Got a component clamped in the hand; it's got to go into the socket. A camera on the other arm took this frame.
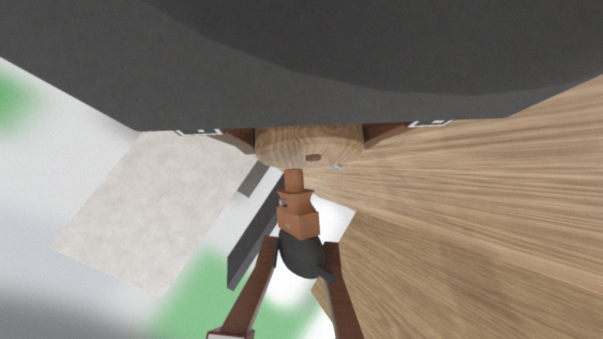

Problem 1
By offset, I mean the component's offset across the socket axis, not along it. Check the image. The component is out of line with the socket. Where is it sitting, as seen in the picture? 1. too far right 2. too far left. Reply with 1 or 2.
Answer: 2
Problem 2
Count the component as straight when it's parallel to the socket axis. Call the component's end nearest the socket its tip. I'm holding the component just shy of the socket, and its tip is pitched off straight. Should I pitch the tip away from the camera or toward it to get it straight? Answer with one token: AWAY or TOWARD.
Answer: AWAY
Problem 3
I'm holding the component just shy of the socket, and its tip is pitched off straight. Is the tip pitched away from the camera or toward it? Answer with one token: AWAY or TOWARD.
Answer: TOWARD
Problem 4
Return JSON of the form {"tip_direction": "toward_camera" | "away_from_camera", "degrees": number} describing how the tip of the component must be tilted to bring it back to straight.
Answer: {"tip_direction": "away_from_camera", "degrees": 14}
